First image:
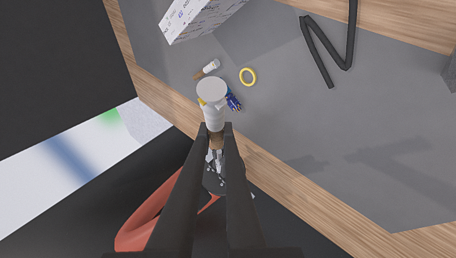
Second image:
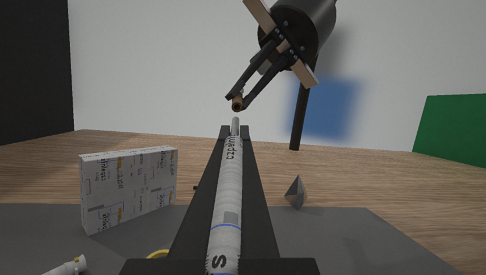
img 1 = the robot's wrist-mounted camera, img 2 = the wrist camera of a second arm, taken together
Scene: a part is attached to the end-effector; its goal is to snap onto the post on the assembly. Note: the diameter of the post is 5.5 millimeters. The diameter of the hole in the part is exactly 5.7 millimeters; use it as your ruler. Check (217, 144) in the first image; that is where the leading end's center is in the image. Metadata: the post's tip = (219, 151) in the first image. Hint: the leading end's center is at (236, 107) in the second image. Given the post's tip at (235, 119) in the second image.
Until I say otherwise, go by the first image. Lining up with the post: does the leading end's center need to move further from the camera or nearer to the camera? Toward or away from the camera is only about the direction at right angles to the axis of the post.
Further
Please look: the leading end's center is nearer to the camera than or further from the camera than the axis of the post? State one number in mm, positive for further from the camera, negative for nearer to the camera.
-1
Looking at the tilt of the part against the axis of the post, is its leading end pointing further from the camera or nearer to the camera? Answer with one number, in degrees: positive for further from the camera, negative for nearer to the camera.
0
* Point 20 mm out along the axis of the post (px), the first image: (218, 145)
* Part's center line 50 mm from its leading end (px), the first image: (214, 116)
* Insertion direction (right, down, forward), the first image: [-0.03, 0.40, 0.92]
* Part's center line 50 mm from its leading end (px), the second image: (237, 94)
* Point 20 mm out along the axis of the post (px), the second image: (236, 111)
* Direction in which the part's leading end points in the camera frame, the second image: [0.01, 0.46, -0.89]
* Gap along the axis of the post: 27 mm
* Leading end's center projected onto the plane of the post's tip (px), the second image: (236, 117)
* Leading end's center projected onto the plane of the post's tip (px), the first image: (218, 152)
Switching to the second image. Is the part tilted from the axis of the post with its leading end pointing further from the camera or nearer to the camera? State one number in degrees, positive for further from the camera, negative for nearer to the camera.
0
